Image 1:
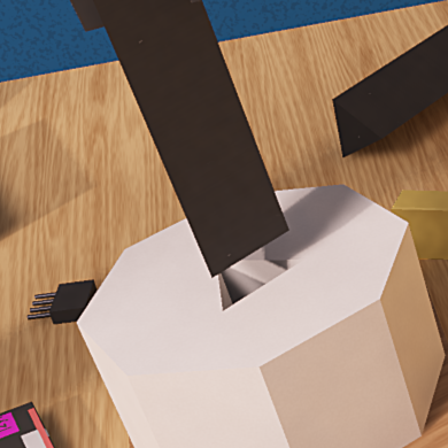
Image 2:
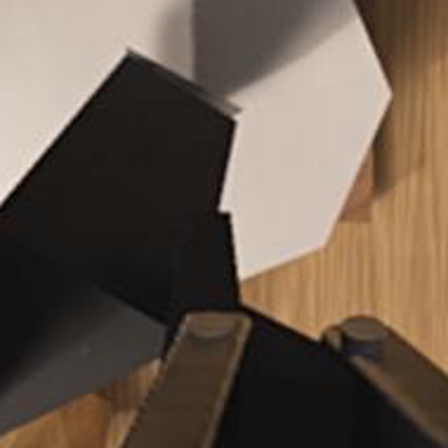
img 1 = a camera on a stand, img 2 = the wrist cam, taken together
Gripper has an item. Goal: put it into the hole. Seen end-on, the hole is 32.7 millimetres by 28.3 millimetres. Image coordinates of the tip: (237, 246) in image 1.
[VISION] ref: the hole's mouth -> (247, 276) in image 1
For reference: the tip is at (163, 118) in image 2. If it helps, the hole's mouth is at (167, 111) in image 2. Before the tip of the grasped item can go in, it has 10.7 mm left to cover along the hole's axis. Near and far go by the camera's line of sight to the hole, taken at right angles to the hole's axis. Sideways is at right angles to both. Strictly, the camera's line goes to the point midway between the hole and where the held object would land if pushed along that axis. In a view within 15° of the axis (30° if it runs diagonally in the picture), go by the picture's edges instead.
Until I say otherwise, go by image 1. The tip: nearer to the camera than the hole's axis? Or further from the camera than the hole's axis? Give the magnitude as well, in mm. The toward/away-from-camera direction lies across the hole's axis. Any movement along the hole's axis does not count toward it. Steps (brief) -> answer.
Image 1: tip at (237, 246), hole at (247, 276)
Image 2: tip at (163, 118), hole at (167, 111)
Let g be the gap along the axis, d the offset away from image 1's camera, and s the offset to the right in image 1
s ≈ 0.2 mm
In image 1 it looks 10.1 mm out along the axis: 0.87 g + 0.49 d = 10.1
In image 2 it looks 2.0 mm out along the axis: 0.31 g - 0.86 d - 0.41 s = 2.0
Solving: g = 10.8 mm, d = 1.5 mm
Answer: further, 1.5 mm
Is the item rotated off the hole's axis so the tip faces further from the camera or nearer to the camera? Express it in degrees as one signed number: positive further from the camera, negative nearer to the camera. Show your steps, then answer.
Tip at (237, 246)
50 mm back along its center line: (180, 107)
If it were straight, that would be at (185, 106)
The difference has a component of 1.1 px further from the camera
At about 1.31 px/mm, that's 1.1 / 1.31 = 0.8 mm
Its rear end leans asin(0.8 / 50) = 1° that way, so its tip points nearer to the camera
Answer: -1
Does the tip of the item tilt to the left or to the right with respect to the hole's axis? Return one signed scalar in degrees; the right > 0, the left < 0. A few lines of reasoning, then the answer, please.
Tip at (237, 246)
50 mm back along its center line: (180, 107)
If it were straight, that would be at (185, 106)
The difference has a component of 5.5 px to the left
At about 3.4 px/mm, that's 5.5 / 3.4 = 1.6 mm
Its rear end leans asin(1.6 / 50) = 2° that way, so its tip points to the right
Answer: 2
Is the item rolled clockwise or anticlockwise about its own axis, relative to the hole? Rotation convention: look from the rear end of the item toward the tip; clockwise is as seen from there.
clockwise
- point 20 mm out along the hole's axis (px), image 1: (228, 224)
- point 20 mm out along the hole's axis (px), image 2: (158, 138)
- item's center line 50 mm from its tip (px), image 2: (122, 202)
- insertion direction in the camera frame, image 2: [-0.02, -0.19, 0.98]
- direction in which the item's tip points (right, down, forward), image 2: [0.01, -0.18, 0.98]
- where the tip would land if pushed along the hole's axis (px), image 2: (167, 105)
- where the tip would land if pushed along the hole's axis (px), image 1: (247, 274)
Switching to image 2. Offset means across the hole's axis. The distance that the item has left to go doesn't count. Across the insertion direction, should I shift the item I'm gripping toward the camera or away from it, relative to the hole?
I should shift it away from the camera.
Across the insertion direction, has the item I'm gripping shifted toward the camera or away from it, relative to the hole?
It has shifted toward the camera.
